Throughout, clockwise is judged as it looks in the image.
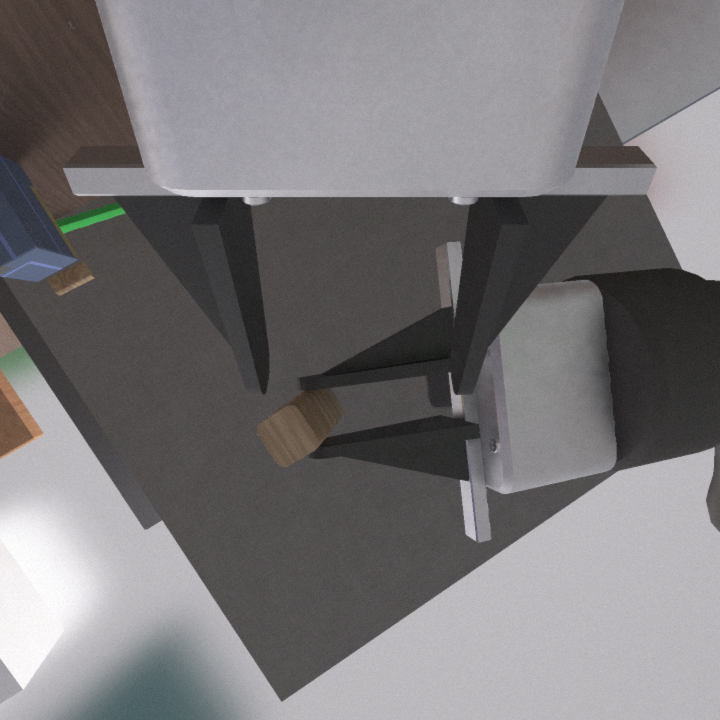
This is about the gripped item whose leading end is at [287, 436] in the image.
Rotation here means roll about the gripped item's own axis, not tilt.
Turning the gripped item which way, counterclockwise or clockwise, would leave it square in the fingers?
clockwise
